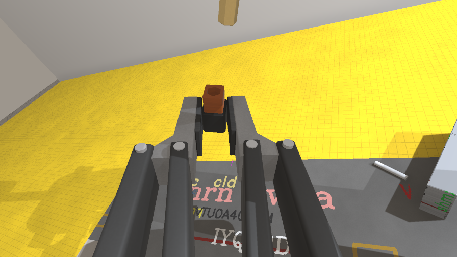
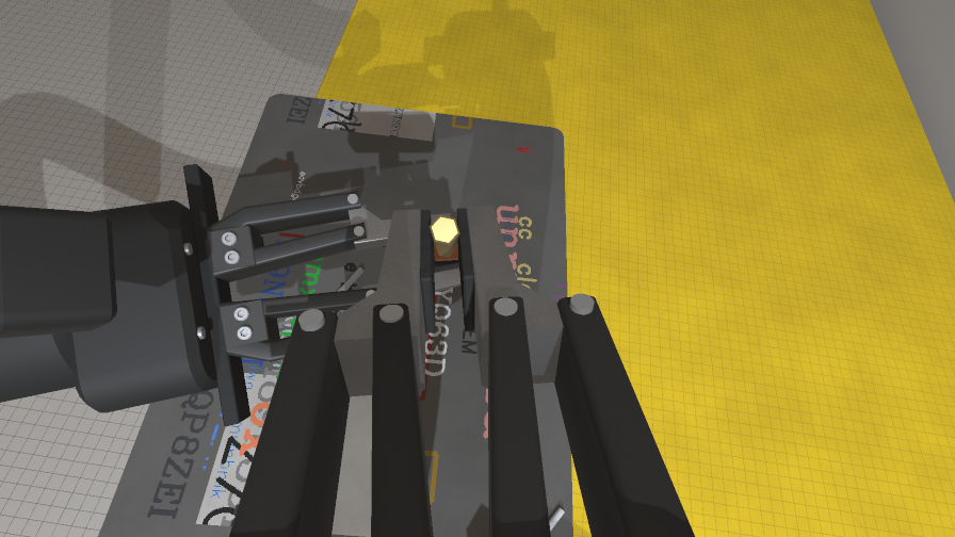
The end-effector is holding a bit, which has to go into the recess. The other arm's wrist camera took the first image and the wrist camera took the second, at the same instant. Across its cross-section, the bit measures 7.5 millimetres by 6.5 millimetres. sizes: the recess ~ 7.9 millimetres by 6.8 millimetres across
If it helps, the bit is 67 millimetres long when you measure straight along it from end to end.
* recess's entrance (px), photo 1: (213, 91)
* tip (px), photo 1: (227, 22)
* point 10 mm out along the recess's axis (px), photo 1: (212, 74)
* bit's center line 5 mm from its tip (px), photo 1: (228, 9)
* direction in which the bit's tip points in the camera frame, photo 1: [-0.11, 0.67, 0.74]
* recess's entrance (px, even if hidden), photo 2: (446, 246)
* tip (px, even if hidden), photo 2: (445, 248)
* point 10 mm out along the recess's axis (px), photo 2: (446, 242)
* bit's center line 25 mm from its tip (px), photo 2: (445, 243)
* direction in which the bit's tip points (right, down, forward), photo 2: [-0.06, 0.02, 1.00]
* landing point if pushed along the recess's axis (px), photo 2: (446, 261)
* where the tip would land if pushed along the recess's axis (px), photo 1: (227, 92)
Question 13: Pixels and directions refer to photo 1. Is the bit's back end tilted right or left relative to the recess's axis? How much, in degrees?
6° right
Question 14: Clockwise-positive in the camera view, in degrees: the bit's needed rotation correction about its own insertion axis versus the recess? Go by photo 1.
-16°
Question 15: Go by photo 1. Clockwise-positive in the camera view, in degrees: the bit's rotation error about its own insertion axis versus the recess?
16°
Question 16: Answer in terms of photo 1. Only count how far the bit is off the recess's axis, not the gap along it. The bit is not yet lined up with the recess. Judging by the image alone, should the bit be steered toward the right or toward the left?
Toward the left
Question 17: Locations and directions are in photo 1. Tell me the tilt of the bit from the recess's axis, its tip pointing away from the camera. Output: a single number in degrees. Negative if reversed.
1
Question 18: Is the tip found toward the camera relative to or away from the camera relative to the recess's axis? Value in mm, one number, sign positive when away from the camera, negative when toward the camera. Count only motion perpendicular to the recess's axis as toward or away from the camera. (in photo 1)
-1
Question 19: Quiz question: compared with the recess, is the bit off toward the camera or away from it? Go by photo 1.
Toward it
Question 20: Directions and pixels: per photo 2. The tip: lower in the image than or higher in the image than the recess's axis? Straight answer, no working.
lower
